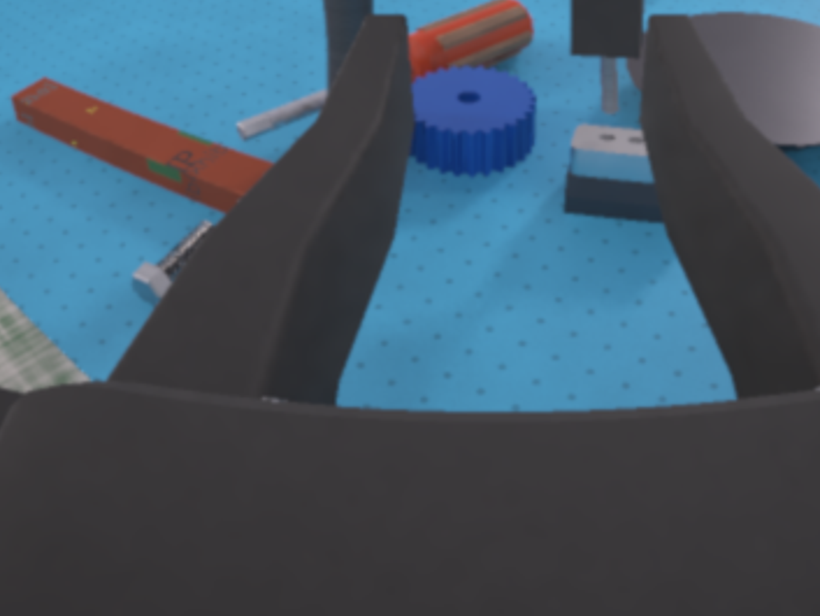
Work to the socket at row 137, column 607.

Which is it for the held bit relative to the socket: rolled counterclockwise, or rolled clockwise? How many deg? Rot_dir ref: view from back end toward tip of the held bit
Unclear from this view: somewhere between 12° clockwise and 53° counterclockwise. A closer look or another angle would help.
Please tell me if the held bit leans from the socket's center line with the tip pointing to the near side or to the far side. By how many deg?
1° to the far side
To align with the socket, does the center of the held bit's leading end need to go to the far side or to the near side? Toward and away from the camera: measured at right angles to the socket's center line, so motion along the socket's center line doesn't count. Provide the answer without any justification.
Near side
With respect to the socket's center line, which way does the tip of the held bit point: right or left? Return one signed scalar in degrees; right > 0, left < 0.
+7
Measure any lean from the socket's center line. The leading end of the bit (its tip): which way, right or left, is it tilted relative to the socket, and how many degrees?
Right, 7°
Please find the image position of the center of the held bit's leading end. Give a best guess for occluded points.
(610, 111)
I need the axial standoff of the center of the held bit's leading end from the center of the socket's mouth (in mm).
7.1
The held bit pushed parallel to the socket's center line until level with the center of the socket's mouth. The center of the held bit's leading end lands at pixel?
(608, 133)
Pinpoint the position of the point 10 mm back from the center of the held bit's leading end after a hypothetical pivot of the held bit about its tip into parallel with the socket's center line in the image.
(613, 79)
